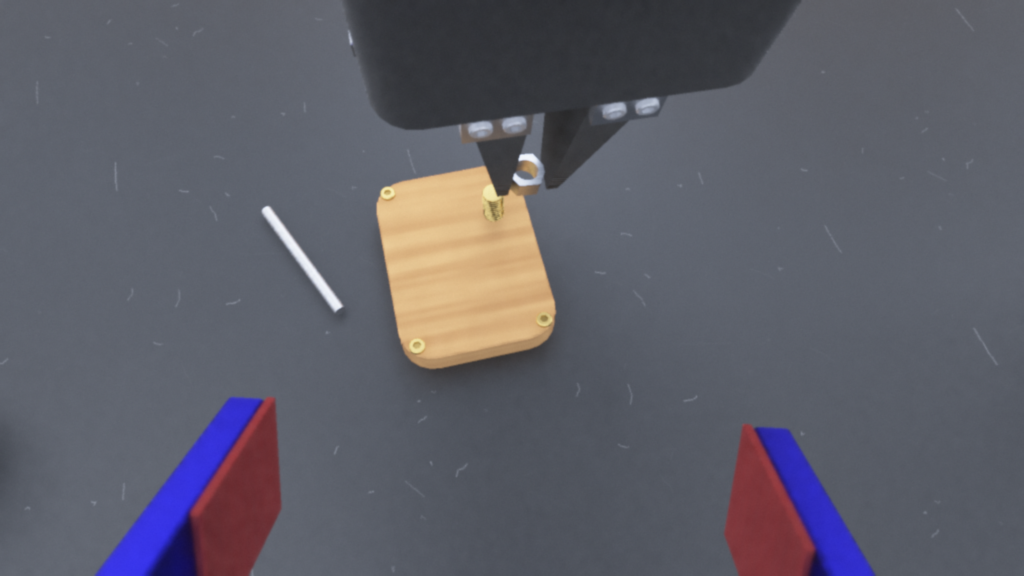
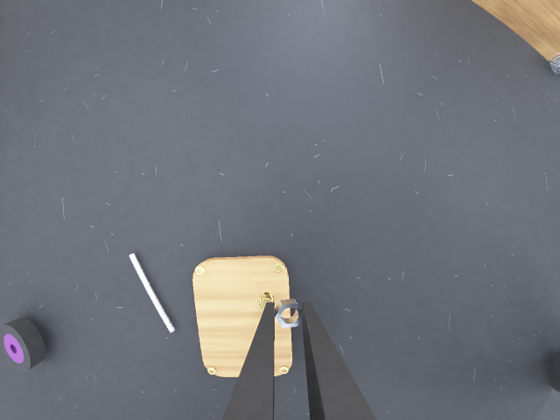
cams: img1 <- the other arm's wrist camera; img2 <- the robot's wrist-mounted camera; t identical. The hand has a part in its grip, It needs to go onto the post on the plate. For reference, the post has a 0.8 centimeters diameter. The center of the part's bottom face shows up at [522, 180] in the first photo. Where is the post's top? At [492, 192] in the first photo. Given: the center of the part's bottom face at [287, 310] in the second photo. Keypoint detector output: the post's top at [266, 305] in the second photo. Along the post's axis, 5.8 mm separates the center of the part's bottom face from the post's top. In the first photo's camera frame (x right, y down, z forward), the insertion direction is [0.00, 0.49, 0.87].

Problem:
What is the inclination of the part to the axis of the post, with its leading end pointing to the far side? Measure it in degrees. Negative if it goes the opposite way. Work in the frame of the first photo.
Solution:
2.2
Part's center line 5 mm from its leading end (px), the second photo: [289, 314]
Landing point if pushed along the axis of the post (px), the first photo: [522, 190]
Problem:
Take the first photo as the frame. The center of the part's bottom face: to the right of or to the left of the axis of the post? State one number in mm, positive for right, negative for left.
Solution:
10.9
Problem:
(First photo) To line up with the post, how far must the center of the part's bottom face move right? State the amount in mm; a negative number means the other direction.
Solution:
-10.9
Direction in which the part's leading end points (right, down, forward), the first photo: [-0.17, 0.45, 0.88]
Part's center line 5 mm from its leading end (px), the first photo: [525, 172]
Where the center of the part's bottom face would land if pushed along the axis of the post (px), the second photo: [286, 306]
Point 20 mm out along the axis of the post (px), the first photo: [491, 157]
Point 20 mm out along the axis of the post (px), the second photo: [264, 318]
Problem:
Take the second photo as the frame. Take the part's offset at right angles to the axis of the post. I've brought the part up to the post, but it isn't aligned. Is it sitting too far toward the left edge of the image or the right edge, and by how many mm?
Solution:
The right edge, 10.9 mm
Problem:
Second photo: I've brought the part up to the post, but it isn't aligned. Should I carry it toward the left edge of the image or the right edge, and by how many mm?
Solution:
The left edge, 10.9 mm
